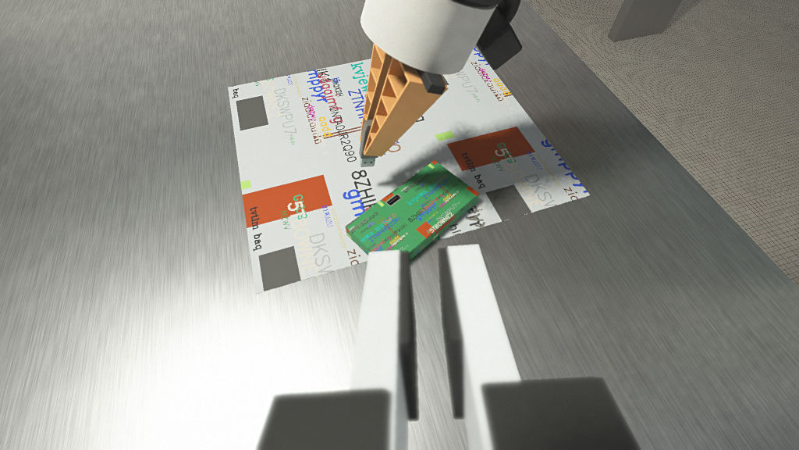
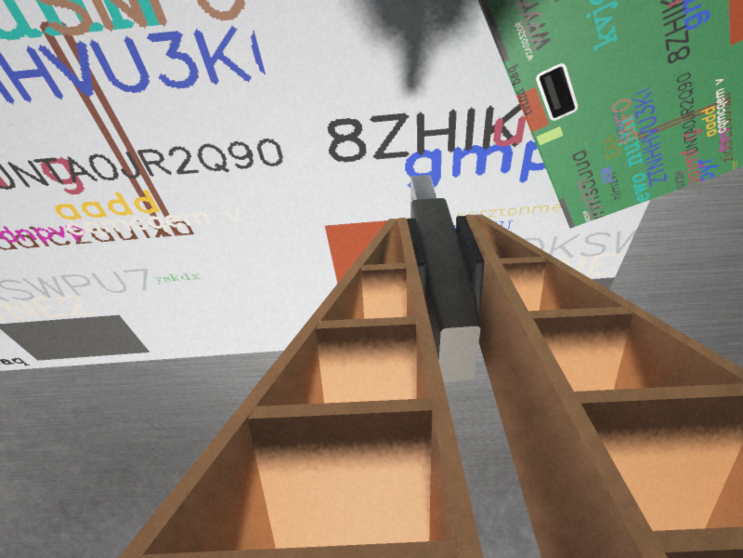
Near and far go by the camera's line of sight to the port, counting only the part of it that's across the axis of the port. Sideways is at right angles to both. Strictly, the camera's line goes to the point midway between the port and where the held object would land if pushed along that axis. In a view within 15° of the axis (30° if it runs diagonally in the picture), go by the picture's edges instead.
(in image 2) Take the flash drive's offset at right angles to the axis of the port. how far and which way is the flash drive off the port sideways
35 mm left

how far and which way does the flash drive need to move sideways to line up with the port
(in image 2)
35 mm right

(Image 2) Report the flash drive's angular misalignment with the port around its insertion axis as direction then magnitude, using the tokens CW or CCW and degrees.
CW 28

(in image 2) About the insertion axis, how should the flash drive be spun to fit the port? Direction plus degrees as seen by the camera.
CCW 28°

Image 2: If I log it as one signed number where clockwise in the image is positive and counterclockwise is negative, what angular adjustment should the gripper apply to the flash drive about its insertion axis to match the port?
-28°

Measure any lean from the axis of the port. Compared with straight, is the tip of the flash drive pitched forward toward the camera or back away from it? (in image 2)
The tip is pitched back away from the camera.

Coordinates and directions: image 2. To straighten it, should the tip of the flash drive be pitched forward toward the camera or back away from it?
The tip should be pitched forward toward the camera.

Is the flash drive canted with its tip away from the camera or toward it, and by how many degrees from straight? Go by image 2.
Tip away from the camera, 10°

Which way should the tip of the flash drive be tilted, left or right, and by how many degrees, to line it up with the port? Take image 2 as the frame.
Right, 6 degrees

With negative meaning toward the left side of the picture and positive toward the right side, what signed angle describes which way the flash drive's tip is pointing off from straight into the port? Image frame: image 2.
-6°

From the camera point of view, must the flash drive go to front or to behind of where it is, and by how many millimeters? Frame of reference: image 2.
To front, 4 mm

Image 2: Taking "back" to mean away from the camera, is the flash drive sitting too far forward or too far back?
too far back

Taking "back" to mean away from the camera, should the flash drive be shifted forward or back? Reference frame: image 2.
forward
